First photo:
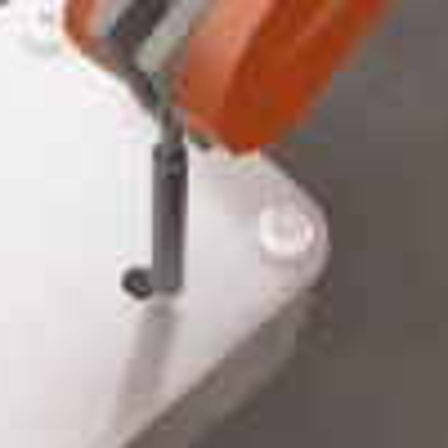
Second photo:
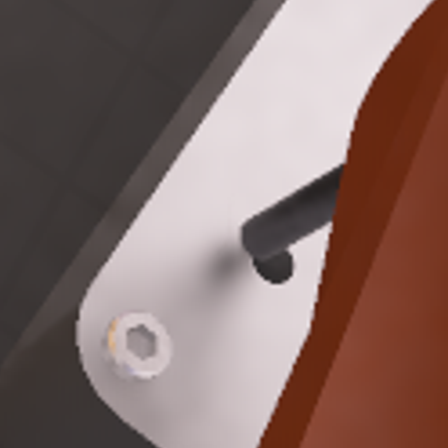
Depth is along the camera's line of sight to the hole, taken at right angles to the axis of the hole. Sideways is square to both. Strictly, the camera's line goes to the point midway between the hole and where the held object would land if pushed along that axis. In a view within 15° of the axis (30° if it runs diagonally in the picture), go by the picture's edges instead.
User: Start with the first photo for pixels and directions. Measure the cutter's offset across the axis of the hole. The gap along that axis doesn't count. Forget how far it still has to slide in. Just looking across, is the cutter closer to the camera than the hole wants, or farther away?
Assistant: closer
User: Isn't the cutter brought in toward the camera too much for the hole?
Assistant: Yes
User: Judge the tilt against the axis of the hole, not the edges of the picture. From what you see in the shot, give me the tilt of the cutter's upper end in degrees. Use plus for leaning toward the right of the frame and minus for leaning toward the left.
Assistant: -7°
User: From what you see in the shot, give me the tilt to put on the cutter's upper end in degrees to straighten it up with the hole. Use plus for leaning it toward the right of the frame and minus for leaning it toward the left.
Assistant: 7°
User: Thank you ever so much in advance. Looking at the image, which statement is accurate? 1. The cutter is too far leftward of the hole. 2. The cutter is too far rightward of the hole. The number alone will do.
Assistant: 2
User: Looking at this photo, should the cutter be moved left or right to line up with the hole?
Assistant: It should be moved left.
